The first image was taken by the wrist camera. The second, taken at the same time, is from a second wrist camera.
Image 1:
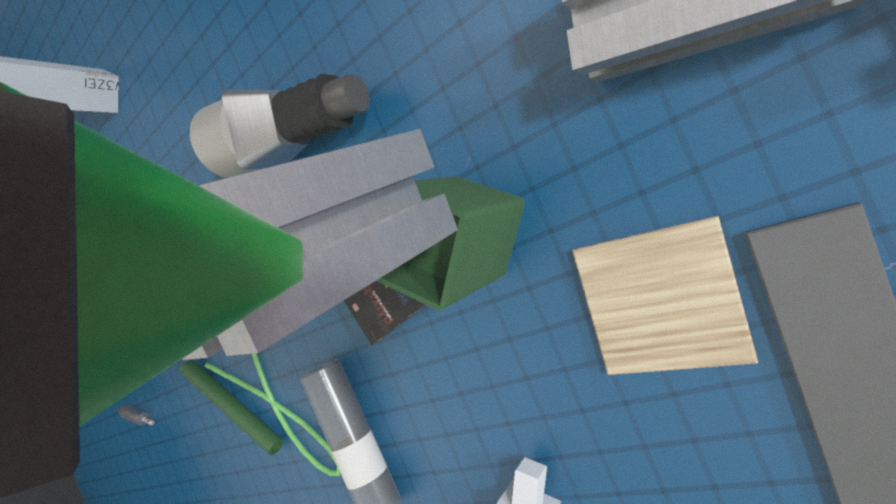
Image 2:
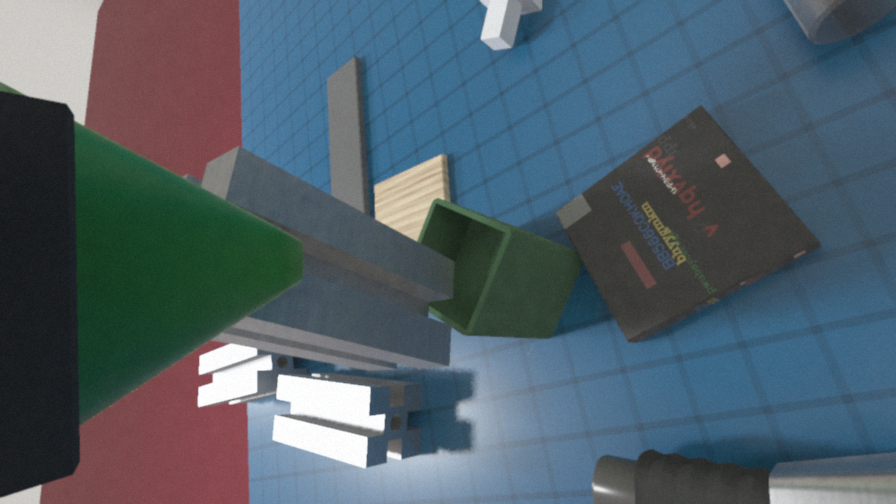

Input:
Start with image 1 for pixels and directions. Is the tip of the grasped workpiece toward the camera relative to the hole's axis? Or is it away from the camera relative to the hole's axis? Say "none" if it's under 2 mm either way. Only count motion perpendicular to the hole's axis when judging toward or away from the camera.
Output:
Toward
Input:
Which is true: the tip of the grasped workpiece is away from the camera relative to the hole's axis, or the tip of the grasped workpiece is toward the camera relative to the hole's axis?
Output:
Toward
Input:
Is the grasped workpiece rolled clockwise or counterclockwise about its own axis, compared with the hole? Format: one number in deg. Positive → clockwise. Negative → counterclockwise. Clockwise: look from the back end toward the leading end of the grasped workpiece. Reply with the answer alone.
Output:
-32
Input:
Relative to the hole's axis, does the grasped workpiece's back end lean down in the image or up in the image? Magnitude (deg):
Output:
9° down
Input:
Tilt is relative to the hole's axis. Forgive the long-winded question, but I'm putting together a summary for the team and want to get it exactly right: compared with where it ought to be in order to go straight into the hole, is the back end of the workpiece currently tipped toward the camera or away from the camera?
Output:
Away
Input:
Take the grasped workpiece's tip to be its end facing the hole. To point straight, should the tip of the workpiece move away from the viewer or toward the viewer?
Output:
away
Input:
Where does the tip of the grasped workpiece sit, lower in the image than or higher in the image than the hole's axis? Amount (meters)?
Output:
0.0168 m higher
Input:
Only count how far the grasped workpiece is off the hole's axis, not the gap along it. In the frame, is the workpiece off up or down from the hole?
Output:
up
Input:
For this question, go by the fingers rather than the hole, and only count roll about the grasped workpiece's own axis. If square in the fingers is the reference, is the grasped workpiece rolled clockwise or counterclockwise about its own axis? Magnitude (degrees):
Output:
10° counterclockwise
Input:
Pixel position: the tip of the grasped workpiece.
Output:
(401, 193)
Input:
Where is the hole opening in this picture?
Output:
(410, 246)
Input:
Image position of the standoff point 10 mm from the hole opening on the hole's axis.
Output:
(392, 252)
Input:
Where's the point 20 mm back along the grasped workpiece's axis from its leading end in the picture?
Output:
(356, 212)
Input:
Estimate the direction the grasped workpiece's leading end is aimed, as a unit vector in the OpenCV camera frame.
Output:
[0.52, -0.35, 0.78]
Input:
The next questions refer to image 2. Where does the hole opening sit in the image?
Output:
(450, 262)
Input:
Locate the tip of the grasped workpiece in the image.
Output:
(411, 317)
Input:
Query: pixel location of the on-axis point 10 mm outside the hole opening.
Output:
(428, 258)
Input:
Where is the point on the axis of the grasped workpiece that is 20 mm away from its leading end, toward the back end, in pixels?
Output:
(362, 300)
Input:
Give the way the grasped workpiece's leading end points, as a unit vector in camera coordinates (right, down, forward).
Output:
[0.59, 0.32, 0.74]
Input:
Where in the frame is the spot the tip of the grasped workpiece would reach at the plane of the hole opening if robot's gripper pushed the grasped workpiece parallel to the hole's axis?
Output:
(431, 318)
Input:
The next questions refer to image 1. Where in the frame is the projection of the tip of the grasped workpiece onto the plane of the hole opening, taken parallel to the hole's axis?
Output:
(418, 191)
